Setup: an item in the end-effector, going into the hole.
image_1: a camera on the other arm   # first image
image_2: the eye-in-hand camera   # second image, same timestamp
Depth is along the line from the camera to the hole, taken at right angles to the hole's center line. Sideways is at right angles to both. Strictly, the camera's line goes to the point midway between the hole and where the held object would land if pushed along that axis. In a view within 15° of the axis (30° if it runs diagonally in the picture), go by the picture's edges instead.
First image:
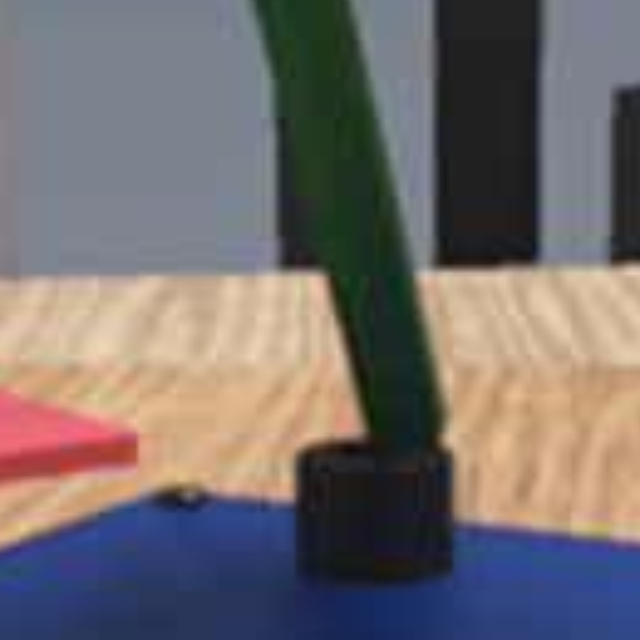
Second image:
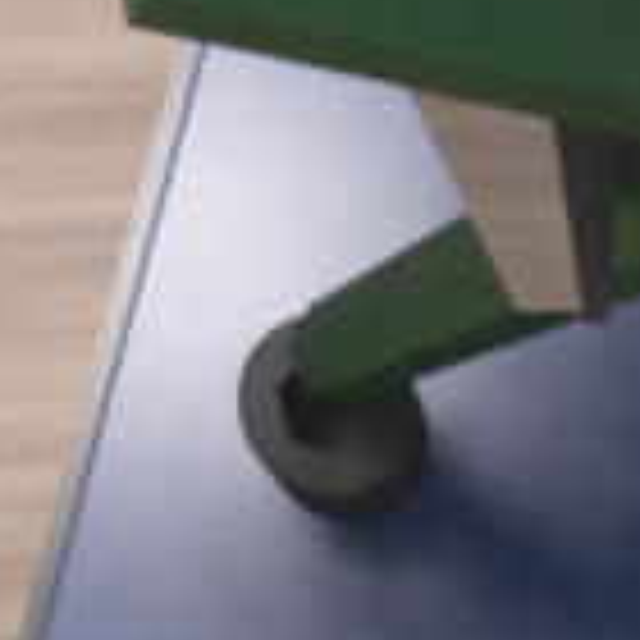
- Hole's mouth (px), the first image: (373, 450)
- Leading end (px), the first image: (409, 436)
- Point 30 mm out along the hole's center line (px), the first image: (369, 9)
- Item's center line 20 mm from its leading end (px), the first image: (347, 186)
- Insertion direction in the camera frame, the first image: [0.02, 0.93, 0.37]
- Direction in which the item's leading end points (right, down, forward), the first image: [0.23, 0.70, 0.67]
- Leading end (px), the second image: (332, 354)
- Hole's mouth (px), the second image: (327, 404)
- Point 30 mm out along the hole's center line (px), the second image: (225, 231)
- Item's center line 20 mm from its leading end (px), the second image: (432, 307)
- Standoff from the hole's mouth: 1 mm
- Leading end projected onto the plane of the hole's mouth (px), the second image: (335, 360)
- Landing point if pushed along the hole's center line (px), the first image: (409, 453)

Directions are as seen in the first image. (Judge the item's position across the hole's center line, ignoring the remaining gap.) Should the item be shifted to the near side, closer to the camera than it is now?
No

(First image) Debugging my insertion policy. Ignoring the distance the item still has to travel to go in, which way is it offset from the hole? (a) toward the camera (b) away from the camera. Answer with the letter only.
a

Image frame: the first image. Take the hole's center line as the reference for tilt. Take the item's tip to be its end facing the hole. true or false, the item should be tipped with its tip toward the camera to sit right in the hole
true

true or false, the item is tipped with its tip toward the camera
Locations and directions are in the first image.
false

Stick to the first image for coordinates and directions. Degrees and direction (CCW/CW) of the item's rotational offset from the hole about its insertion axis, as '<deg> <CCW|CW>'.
17.6 CCW

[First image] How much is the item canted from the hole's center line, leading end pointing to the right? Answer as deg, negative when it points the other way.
11.7

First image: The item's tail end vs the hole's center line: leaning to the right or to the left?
Left
